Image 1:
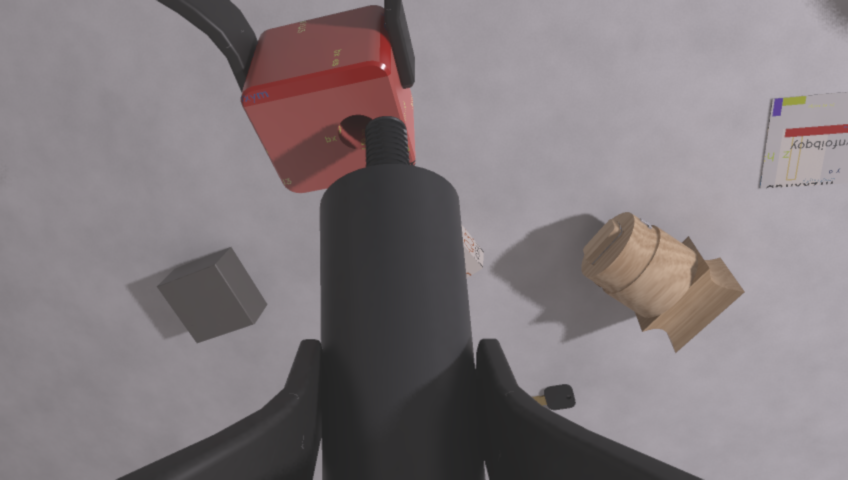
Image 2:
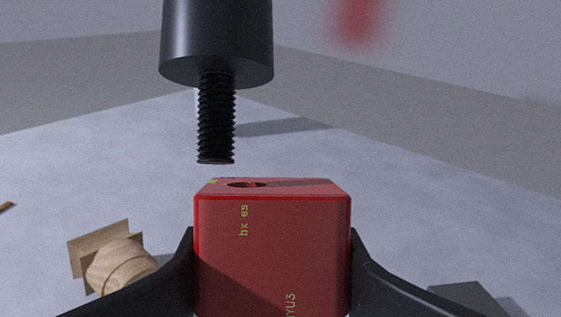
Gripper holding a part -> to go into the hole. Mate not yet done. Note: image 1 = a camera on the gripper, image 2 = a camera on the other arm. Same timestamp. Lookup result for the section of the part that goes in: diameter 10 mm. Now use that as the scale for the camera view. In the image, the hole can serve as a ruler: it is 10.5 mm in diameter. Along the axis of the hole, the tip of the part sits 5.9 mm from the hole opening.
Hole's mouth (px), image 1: (359, 132)
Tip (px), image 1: (385, 130)
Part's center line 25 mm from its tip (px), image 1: (390, 217)
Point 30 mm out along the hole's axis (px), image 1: (353, 219)
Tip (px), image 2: (215, 163)
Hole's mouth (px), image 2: (246, 184)
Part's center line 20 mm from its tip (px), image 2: (217, 86)
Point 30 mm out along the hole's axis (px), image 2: (247, 69)
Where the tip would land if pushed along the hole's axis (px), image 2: (215, 186)
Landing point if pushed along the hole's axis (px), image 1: (386, 115)

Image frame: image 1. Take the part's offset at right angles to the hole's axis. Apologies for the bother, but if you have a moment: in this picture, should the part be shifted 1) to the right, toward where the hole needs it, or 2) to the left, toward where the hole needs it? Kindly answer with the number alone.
2

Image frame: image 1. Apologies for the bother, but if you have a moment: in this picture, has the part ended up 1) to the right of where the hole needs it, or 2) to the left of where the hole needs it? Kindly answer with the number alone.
1

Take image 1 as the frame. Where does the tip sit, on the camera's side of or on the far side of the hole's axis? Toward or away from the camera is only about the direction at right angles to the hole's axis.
Camera's side

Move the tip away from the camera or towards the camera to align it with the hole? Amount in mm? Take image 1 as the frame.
Away, 5.5 mm

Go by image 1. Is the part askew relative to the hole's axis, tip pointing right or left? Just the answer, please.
Left

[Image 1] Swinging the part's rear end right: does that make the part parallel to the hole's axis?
No

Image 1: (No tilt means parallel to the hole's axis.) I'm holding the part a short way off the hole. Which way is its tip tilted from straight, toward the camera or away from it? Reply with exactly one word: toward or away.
toward

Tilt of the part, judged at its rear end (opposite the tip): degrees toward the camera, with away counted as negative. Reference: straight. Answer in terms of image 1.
-9°

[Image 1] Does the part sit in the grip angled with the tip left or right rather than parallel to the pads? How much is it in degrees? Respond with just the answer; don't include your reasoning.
Left, 2°
